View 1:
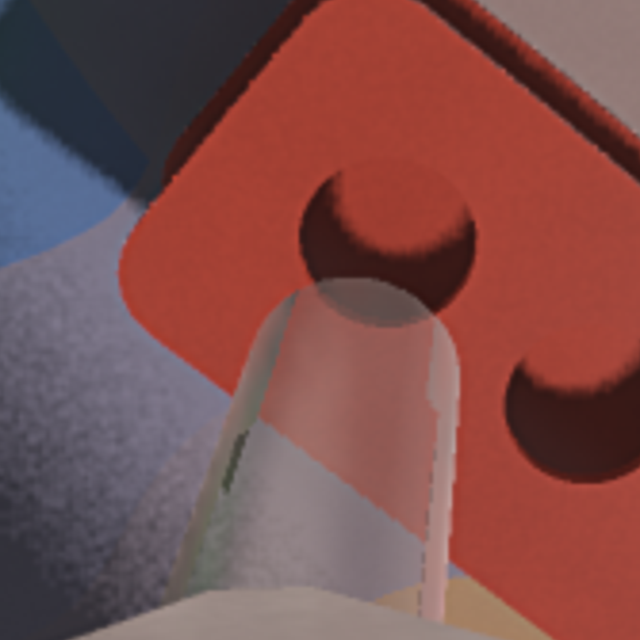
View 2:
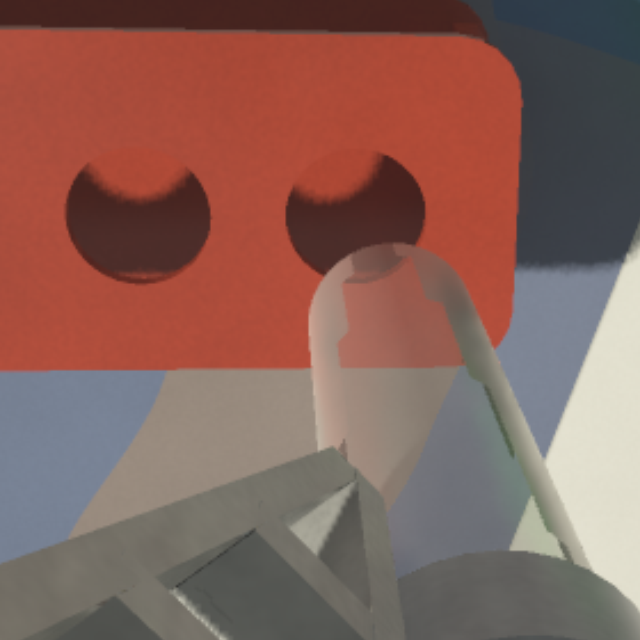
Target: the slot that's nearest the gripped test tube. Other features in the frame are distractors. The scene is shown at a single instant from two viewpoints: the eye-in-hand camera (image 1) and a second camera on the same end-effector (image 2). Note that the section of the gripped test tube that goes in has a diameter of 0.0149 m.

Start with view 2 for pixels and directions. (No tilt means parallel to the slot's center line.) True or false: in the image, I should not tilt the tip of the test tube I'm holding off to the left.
True

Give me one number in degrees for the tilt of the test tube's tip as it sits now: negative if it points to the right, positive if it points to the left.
+1.9°

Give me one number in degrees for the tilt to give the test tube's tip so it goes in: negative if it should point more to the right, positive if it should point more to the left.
-1.9°

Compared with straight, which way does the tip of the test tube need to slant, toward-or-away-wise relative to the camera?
Toward the camera

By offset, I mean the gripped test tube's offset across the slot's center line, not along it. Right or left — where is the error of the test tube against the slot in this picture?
Right

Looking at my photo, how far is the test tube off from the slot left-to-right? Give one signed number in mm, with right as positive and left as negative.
+2.3 mm

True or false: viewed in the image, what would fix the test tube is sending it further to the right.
False
